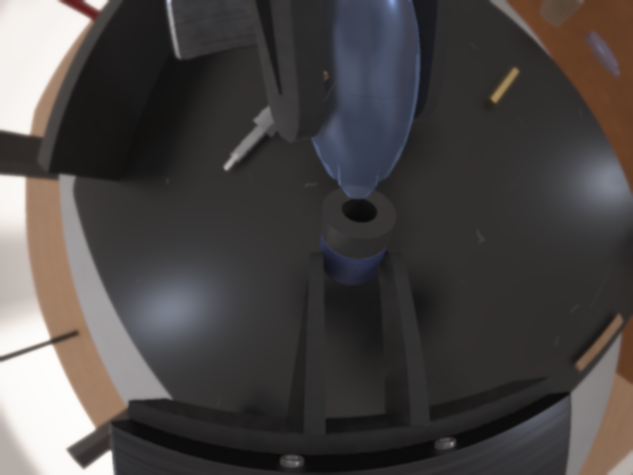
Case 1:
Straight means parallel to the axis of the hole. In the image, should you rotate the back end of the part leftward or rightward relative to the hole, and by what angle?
Rightward, 5°
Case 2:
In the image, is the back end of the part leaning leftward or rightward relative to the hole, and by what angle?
Leftward, 5°
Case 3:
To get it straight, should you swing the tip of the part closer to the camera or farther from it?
closer
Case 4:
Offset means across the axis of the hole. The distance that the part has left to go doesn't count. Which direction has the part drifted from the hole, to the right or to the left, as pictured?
It has drifted to the left.
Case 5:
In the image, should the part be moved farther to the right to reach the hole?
Yes
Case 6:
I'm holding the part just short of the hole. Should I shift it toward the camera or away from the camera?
I should shift it away from the camera.
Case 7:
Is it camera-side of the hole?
Yes.
